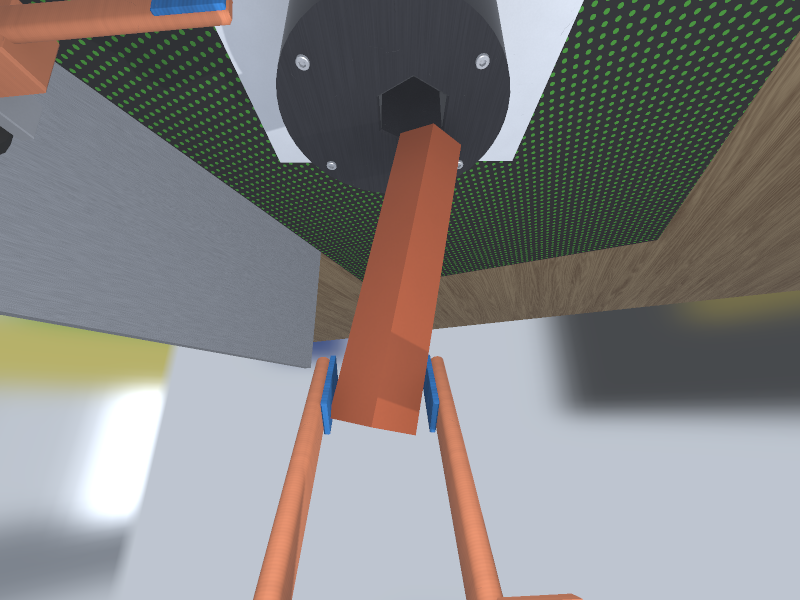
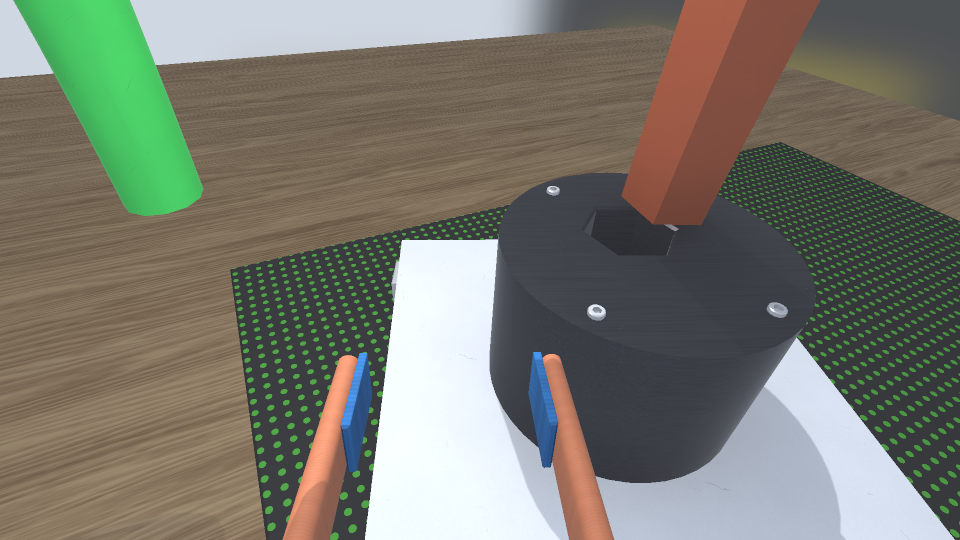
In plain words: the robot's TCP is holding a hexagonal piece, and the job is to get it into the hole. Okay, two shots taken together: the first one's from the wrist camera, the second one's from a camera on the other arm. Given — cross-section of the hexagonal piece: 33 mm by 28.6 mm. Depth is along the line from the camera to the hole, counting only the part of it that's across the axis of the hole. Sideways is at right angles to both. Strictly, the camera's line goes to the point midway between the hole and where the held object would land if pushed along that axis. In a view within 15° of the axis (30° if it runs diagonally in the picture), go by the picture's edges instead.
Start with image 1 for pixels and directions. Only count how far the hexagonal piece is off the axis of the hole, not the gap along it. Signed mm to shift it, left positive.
6.8 mm
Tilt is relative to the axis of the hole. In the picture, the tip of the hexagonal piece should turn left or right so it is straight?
left
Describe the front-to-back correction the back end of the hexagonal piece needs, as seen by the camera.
Leaning away from the camera
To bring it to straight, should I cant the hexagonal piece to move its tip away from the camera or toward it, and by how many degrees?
Tip toward the camera, 3°
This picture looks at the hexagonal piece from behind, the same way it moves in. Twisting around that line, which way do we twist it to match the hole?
Counterclockwise.
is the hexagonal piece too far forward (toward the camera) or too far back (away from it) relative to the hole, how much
too far back, 14.6 mm
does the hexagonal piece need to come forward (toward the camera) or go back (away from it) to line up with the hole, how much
forward, 14.6 mm
